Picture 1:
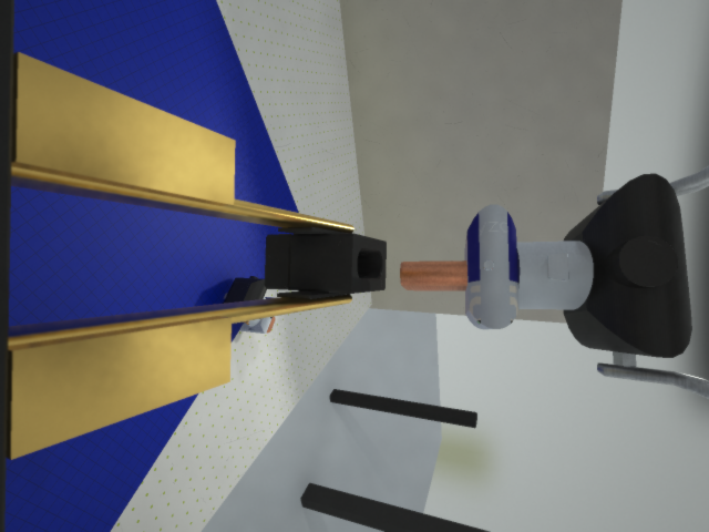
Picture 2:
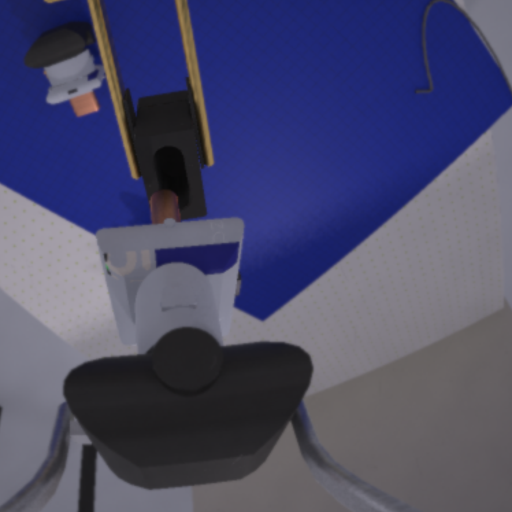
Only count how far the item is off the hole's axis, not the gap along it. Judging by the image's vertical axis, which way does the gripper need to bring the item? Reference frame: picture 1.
Up
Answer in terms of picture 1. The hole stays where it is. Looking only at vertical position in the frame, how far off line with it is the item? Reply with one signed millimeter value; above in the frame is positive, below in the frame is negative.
-4 mm
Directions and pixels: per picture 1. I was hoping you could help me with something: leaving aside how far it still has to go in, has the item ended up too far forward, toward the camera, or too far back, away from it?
back
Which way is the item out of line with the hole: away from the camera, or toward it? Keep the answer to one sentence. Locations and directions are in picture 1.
It is out of line away from the camera.
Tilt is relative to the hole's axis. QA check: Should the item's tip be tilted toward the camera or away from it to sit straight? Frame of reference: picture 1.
The tip should be tilted 9° away from the camera.
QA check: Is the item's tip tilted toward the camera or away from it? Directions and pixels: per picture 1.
The tip is tilted 9° toward the camera.
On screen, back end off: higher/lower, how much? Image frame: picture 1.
Higher, 2°
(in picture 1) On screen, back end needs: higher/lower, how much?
Lower, 2°
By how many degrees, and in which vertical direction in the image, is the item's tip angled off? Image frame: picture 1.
2° down
